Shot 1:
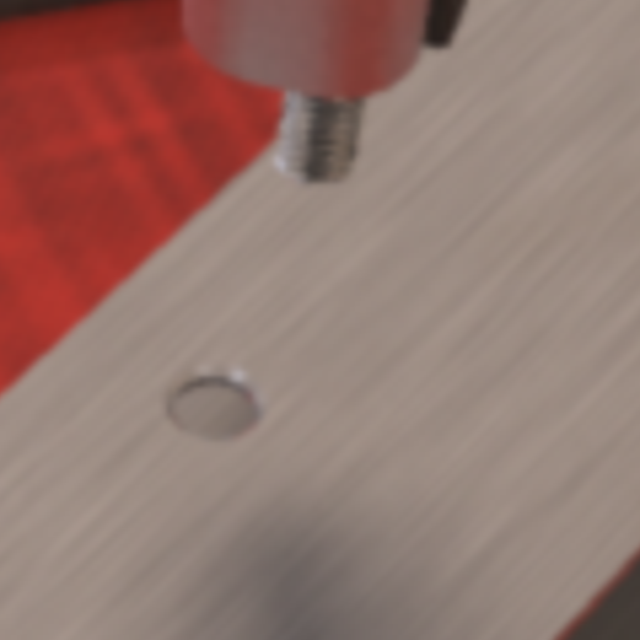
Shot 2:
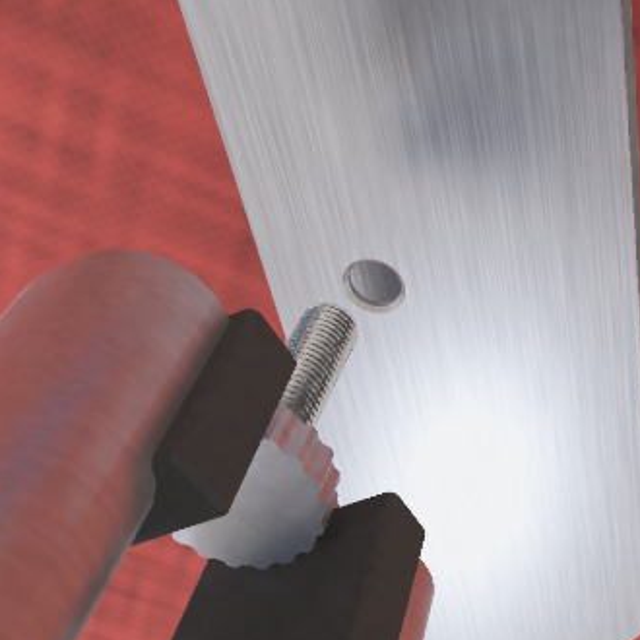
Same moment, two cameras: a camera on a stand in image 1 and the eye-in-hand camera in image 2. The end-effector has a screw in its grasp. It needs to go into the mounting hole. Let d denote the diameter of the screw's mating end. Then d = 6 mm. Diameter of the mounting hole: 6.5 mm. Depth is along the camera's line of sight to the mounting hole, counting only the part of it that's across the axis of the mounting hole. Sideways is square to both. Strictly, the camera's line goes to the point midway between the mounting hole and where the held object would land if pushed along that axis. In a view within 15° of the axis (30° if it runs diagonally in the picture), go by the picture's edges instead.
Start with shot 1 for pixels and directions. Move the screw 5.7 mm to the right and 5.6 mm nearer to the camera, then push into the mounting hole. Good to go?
No. That move goes the wrong way. Tilt the screw's tail end 4° to the left and 4° nearer to the camera, pivoting on its tip. Shift the screw 5.7 mm to the left and 5.6 mm nearer to the camera. Then slide it straight in.
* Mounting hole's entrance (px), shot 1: (215, 402)
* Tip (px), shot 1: (314, 161)
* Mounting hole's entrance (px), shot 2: (374, 286)
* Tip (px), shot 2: (330, 327)
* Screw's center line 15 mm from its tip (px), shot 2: (288, 403)
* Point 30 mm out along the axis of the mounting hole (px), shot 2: (309, 439)
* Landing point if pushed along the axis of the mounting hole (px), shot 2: (375, 228)
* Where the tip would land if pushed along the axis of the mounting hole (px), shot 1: (295, 354)

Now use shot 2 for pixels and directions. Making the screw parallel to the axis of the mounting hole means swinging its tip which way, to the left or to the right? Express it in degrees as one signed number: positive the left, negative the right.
2

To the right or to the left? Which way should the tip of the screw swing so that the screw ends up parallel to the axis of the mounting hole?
Left
